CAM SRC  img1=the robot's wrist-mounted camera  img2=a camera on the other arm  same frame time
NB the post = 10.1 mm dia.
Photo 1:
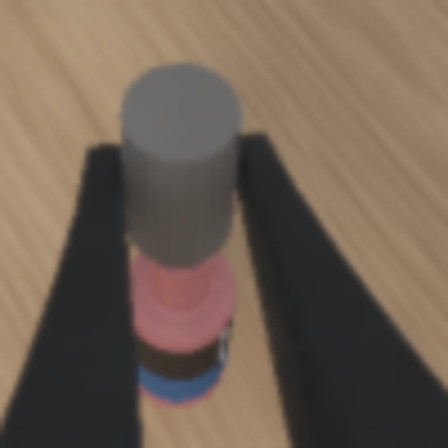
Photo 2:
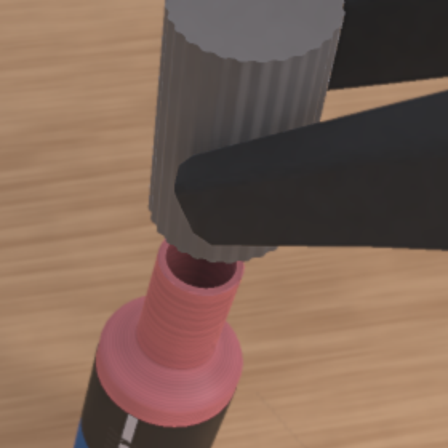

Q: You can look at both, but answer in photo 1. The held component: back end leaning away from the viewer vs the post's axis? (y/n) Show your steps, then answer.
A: Lower end at (178, 218)
20 mm back along its center line: (180, 140)
If it were straight, that would be at (181, 155)
The difference has a component of 15.7 px away from the viewer
At about 6.76 px/mm, that's 15.7 / 6.76 = 2.3 mm
Its back end leans asin(2.3 / 20) = 7° that way, so its lower end points toward the viewer
=> yes

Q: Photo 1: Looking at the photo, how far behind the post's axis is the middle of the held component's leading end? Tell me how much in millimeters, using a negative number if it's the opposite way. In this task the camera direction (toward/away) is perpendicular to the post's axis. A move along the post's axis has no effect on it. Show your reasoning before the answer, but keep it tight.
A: Photo 1: lower end at (178, 218), post at (181, 243)
Photo 2: lower end at (222, 206), post at (201, 259)
Let g be the gap along the axis, d the offset away from photo 1's camera, and s the offset to the right in photo 1
s ≈ -0.6 mm
In photo 1 it looks 3.5 mm out along the axis: 0.39 g + 0.92 d = 3.5
In photo 2 it looks 6.1 mm out along the axis: 0.65 g + 0.03 d + 0.76 s = 6.1
Solving: g = 10.1 mm, d = -0.5 mm
=> -0.5
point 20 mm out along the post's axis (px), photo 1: (184, 185)
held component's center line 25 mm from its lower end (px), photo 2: (251, 17)
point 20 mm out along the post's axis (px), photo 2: (242, 135)
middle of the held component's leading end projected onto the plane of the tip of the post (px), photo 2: (203, 264)
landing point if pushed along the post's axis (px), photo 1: (177, 245)
